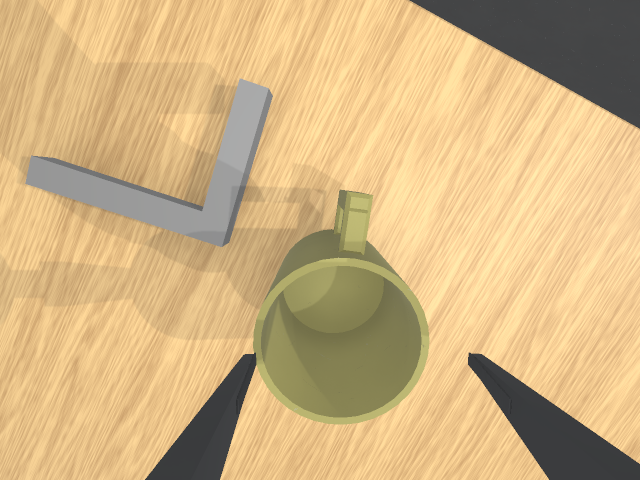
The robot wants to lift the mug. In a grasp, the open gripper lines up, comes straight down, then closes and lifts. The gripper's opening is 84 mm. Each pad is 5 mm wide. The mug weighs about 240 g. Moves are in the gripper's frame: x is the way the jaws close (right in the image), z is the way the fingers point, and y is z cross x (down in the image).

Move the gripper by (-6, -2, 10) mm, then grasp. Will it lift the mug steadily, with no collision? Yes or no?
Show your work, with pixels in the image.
Open fingertips: (245, 342) and (444, 342)
Their height above the table: 107 mm
Way in: clear.
Between the pads: nothing. They close 7 mm short of it.
Answer: No

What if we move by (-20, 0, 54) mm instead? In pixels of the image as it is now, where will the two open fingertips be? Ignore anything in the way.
(237, 311) and (392, 311)

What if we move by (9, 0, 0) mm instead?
(277, 358) and (489, 358)

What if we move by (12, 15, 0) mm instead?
(287, 394) and (496, 393)

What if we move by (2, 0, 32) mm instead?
(272, 327) and (446, 326)
